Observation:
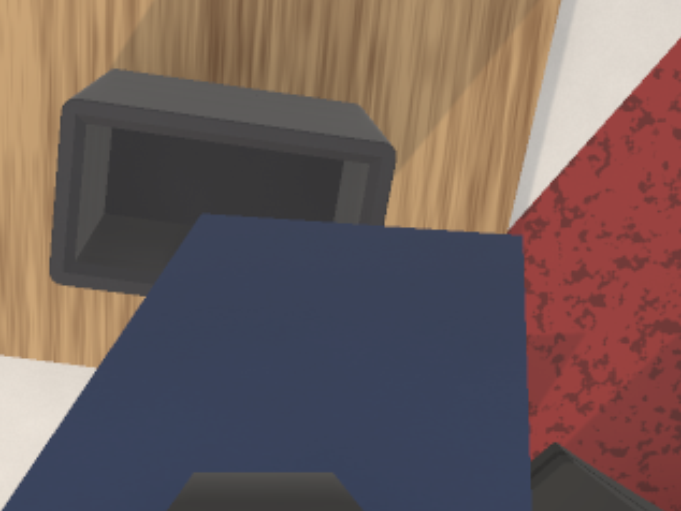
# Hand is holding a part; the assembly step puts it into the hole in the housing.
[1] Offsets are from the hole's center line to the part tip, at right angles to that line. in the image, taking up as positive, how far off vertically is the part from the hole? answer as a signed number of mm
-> -7 mm
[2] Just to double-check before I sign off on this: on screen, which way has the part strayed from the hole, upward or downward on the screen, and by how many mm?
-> Downward, 7 mm
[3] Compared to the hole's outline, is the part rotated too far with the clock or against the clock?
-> against
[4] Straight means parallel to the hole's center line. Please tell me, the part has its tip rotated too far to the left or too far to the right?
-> Too far to the right.
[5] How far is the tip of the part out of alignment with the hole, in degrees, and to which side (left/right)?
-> 12 degrees, right
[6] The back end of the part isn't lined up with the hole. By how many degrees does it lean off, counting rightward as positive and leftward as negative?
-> -12°
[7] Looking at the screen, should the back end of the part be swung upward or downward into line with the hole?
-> upward
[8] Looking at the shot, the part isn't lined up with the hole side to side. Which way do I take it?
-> Left
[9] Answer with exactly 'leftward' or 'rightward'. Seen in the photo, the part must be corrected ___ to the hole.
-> leftward
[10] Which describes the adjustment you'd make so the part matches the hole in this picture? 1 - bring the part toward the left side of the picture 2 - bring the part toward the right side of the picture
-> 1
